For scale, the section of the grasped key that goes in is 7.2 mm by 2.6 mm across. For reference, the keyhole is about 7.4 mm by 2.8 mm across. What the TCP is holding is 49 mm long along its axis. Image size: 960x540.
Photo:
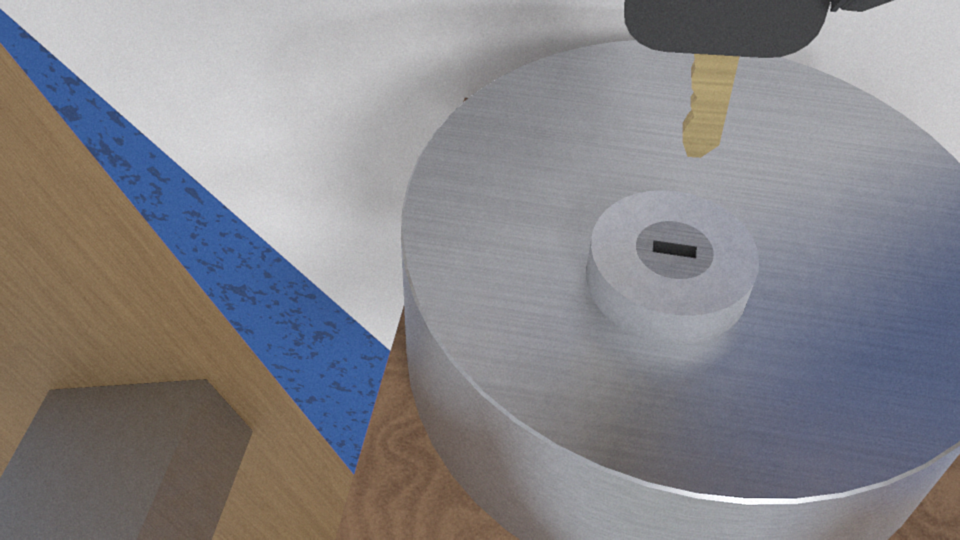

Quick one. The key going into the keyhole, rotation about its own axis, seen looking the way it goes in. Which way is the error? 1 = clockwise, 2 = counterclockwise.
2
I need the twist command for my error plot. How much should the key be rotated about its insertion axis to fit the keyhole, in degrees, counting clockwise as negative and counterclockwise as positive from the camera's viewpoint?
-3°
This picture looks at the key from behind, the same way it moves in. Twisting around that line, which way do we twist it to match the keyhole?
Clockwise.
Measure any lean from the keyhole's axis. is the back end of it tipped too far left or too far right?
left
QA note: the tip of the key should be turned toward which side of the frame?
Left
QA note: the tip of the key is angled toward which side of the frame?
Right
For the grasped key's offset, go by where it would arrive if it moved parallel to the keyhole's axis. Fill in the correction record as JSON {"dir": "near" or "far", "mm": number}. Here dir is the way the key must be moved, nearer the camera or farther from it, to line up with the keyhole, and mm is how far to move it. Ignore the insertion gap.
{"dir": "near", "mm": 8.6}
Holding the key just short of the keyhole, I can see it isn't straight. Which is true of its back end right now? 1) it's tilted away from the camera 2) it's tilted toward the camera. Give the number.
2
